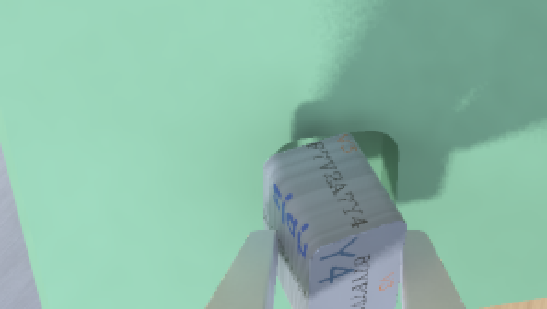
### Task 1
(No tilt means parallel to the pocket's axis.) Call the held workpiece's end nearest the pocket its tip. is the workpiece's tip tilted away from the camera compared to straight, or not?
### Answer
no
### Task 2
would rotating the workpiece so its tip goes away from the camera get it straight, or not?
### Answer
yes
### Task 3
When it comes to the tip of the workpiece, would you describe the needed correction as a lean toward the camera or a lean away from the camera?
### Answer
Away
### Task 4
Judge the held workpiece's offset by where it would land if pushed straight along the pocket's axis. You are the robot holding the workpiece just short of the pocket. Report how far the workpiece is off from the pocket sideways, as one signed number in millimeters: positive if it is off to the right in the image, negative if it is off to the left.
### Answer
-4.3 mm
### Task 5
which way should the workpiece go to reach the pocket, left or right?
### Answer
right
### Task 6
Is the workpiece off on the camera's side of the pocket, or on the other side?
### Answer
the camera's side
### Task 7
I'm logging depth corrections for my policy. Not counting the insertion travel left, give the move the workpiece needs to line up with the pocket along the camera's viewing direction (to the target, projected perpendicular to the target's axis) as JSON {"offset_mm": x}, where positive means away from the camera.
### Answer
{"offset_mm": 11.6}
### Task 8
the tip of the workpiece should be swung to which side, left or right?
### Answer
right
